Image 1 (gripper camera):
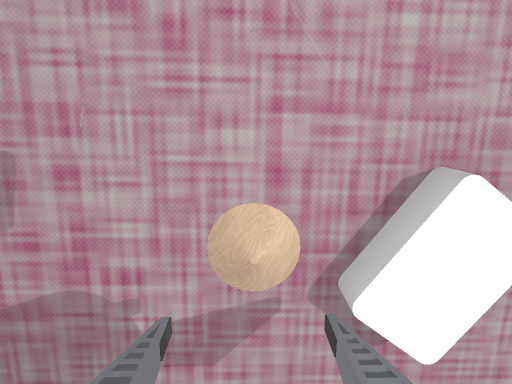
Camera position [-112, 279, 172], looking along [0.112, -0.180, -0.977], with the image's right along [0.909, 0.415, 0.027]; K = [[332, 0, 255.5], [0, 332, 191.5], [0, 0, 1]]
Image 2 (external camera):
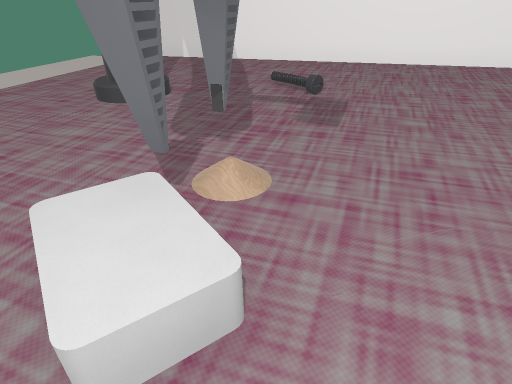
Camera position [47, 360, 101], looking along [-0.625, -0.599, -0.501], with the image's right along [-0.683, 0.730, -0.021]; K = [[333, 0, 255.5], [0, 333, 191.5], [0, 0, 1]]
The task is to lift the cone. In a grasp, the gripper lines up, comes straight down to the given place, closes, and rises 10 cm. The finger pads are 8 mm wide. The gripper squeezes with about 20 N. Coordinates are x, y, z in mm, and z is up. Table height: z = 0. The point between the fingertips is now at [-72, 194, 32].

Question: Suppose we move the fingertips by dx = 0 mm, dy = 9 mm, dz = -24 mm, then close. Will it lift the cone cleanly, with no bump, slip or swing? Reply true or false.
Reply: false
